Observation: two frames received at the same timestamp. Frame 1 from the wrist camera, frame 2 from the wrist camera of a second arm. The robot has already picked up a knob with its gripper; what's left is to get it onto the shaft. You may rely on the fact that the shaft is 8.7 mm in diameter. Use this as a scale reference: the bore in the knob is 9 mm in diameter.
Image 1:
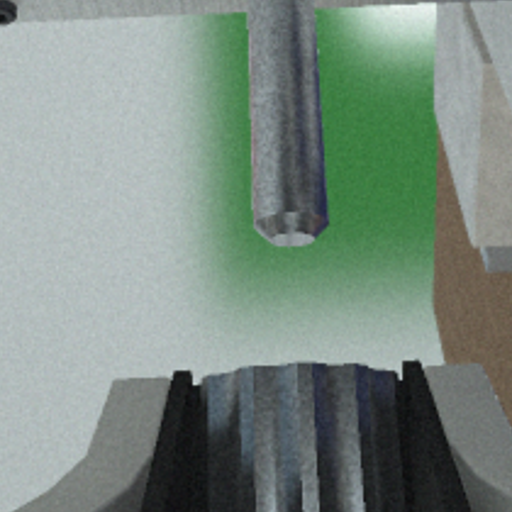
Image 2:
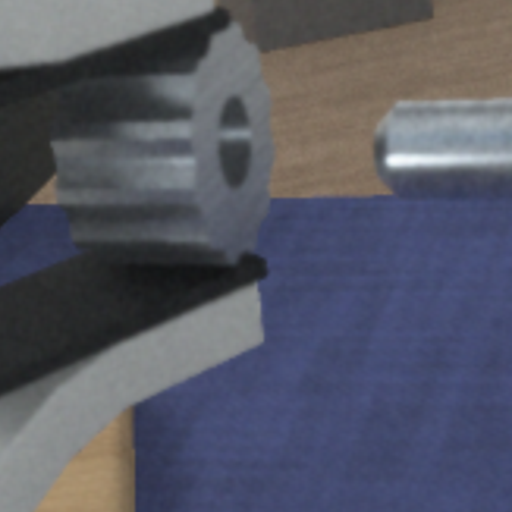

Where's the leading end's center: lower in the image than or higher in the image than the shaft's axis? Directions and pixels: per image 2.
higher
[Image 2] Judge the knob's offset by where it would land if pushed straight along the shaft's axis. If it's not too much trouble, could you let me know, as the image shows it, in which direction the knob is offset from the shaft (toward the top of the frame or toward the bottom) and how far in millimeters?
Toward the top of the frame, 1.1 mm
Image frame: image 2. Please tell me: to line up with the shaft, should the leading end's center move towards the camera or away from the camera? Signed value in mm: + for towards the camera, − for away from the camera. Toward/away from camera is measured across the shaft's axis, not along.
2.6
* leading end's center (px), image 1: (297,384)
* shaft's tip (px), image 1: (291,240)
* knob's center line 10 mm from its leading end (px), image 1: (302,488)
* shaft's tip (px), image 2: (381,151)
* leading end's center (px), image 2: (235,142)
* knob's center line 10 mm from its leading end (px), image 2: (138,144)
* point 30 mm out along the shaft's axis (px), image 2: (79,156)
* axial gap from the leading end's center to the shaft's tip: 15.0 mm
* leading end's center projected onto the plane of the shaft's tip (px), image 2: (388,139)
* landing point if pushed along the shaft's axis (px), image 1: (291,247)
